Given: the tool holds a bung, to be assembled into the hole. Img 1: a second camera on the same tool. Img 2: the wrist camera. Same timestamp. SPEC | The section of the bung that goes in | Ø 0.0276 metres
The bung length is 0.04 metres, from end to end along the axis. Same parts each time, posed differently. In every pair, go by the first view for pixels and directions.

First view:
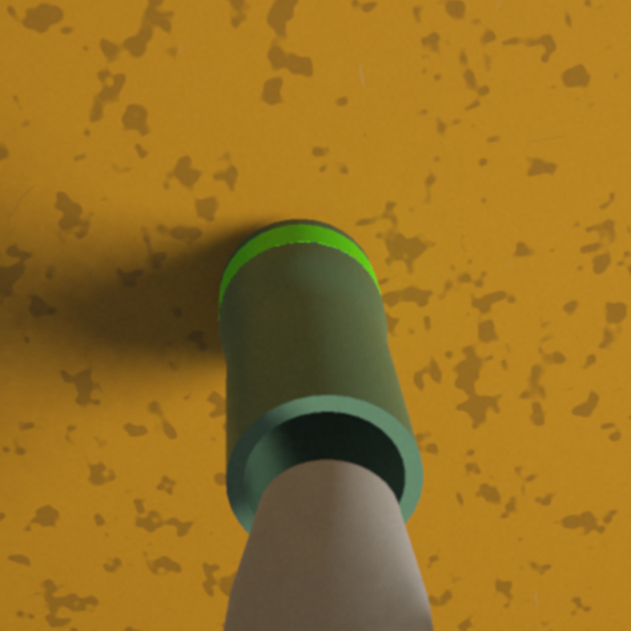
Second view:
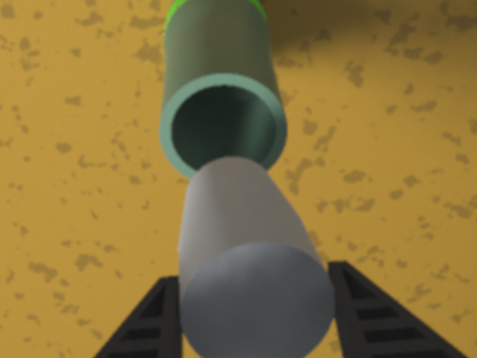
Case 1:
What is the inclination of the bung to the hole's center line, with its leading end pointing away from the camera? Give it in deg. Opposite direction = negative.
-3
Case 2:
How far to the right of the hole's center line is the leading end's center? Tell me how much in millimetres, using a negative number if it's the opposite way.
-0.1
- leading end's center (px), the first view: (328, 517)
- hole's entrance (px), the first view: (324, 481)
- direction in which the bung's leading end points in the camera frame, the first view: [0.08, -0.46, 0.89]

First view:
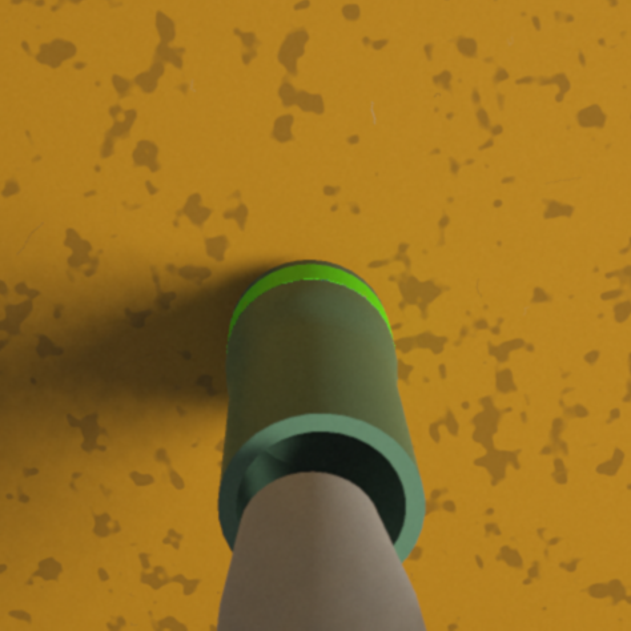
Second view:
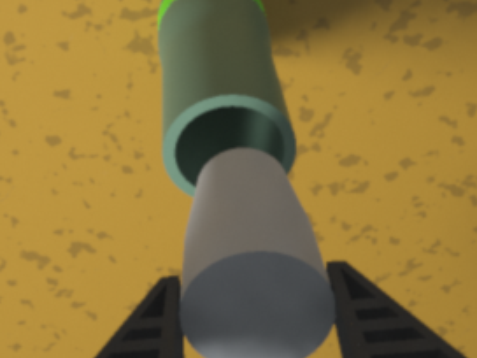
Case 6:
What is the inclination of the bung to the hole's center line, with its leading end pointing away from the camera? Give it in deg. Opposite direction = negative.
-5
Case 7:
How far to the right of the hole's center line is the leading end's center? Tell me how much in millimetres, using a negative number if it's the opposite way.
-2.0
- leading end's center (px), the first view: (309, 532)
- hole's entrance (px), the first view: (320, 508)
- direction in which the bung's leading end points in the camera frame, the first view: [0.01, -0.38, 0.93]

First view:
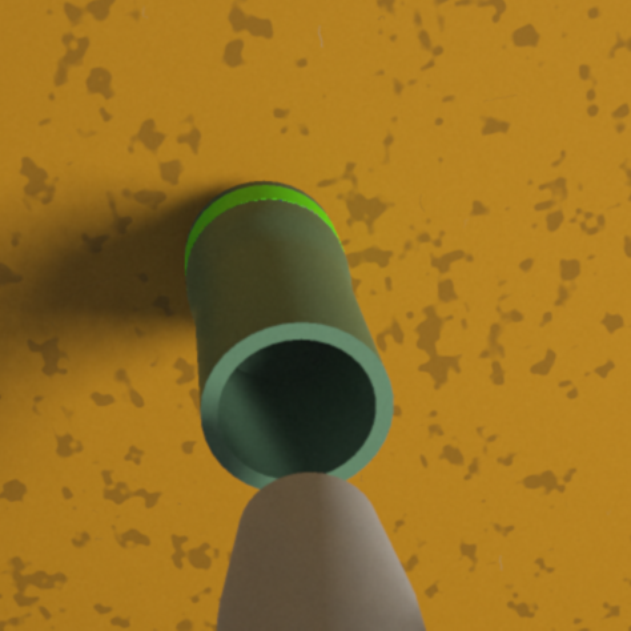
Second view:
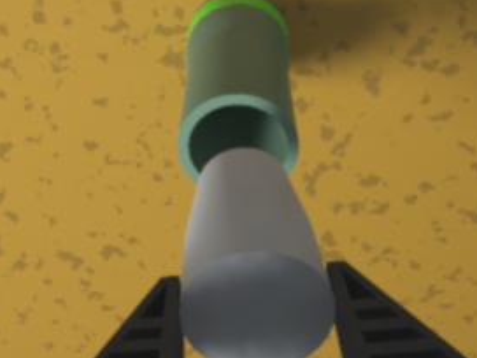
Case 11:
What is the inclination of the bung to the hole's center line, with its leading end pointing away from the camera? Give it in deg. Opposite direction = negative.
0
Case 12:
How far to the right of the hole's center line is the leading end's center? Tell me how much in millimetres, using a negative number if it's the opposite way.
-2.4
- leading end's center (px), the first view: (308, 532)
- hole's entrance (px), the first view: (297, 411)
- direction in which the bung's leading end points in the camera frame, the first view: [0.00, -0.37, 0.93]

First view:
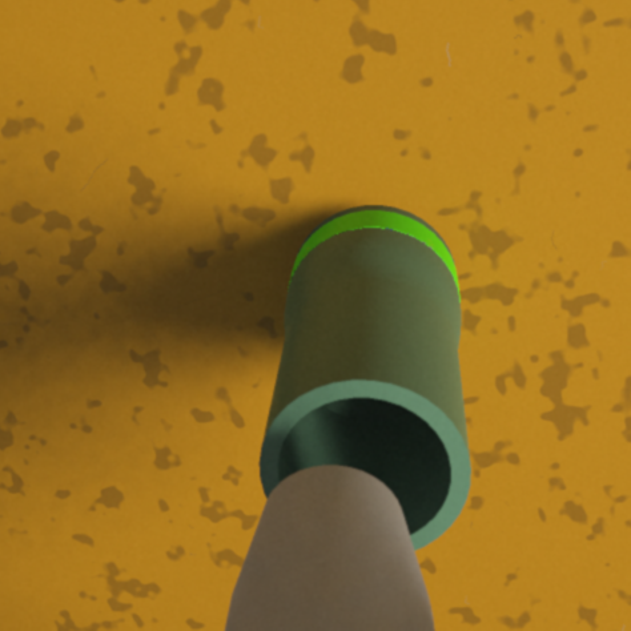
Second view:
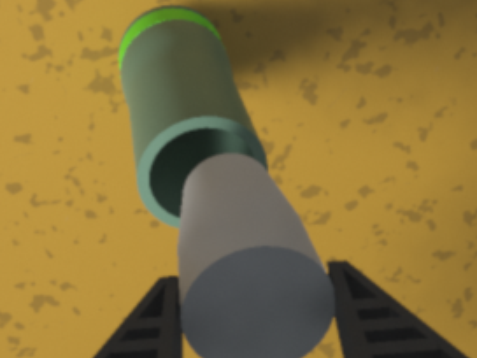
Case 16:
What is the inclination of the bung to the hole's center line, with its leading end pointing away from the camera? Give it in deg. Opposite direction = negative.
-2
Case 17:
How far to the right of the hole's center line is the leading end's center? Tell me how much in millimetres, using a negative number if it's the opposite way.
-4.2
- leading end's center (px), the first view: (332, 523)
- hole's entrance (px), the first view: (363, 473)
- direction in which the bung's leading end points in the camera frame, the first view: [0.10, -0.42, 0.90]

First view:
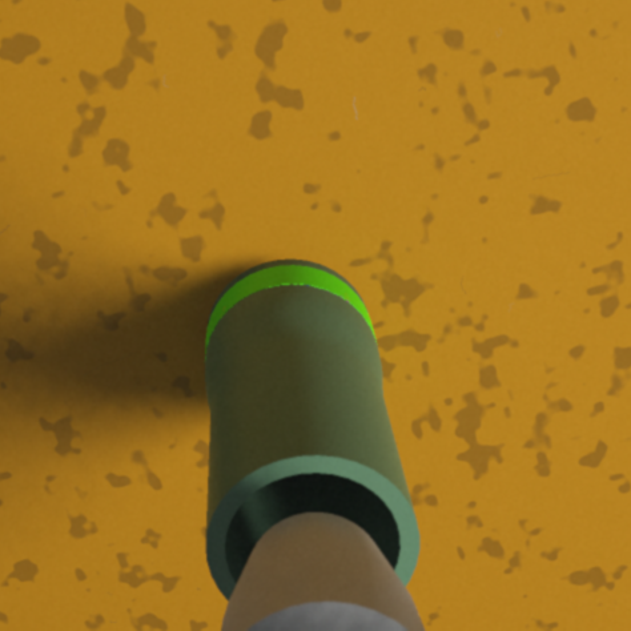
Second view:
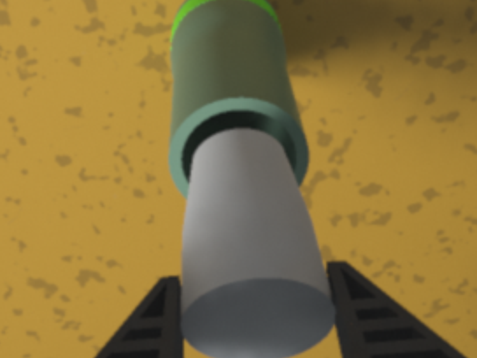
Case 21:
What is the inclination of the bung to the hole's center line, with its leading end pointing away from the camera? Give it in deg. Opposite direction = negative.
15
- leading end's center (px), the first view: (315, 579)
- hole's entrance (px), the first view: (312, 548)
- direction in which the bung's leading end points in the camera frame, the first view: [0.04, -0.13, 0.99]
